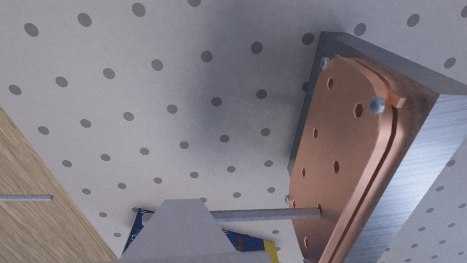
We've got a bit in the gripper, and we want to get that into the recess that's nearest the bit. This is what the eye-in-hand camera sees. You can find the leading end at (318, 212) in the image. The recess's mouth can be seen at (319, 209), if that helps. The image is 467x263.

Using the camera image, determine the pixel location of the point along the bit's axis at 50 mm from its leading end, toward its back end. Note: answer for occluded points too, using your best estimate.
(206, 216)
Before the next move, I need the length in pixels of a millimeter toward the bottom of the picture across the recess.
2.4
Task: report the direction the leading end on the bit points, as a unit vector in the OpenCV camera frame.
[0.98, 0.03, 0.20]
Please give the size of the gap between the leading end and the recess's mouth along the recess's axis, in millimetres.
0 mm
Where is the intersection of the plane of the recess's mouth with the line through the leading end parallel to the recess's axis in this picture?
(319, 212)
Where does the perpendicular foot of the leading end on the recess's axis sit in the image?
(318, 209)
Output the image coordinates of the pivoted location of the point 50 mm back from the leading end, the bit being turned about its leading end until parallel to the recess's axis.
(205, 212)
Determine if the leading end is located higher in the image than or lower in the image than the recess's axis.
lower
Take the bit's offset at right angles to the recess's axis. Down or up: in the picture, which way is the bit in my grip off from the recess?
down
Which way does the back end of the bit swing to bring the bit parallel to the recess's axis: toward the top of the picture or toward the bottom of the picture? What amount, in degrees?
up, 2°
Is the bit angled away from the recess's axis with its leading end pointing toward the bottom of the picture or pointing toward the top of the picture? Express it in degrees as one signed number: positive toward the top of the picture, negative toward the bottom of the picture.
2
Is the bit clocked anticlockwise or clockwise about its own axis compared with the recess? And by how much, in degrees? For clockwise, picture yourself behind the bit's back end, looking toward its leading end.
Can't tell exactly from this view: somewhere between 32° clockwise and 10° anticlockwise. I'd look again from closer, or from another side.
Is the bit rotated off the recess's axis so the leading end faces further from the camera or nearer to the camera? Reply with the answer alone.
further
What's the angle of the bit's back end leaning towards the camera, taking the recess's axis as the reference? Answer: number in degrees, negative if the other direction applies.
7
